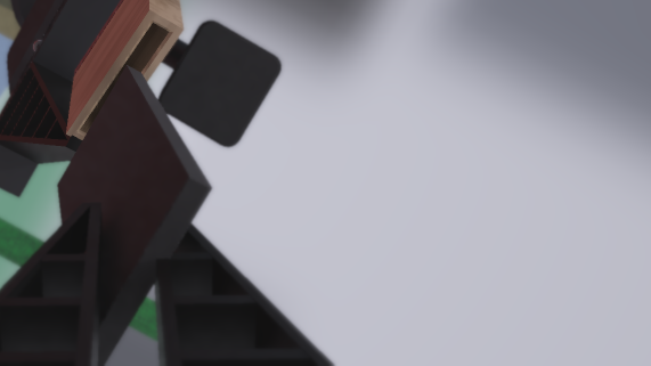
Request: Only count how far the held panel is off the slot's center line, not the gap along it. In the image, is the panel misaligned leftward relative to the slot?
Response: Yes
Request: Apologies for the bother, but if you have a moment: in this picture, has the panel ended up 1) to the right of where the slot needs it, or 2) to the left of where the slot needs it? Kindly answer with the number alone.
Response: 2
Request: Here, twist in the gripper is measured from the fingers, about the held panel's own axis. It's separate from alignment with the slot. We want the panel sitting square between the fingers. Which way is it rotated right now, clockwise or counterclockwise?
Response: Right now it's rotated clockwise, by 31°.
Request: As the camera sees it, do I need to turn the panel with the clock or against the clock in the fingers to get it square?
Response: against
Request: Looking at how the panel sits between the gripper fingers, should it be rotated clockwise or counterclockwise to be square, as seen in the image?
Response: Counterclockwise
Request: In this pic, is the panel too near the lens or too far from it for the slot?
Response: Too far
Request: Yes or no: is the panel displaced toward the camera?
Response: No
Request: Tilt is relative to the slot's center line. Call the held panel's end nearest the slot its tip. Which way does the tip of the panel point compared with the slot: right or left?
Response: Left
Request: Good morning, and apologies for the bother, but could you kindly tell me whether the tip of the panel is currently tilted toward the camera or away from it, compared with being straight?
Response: Away
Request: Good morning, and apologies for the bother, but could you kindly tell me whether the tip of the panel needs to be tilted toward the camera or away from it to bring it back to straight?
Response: Toward
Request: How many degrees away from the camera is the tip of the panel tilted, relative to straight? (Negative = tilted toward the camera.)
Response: 14°
